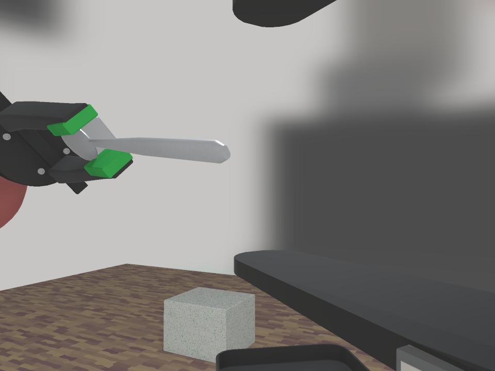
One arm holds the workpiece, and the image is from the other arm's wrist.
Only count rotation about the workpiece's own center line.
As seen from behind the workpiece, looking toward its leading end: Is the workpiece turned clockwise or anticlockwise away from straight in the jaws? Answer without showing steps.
anticlockwise
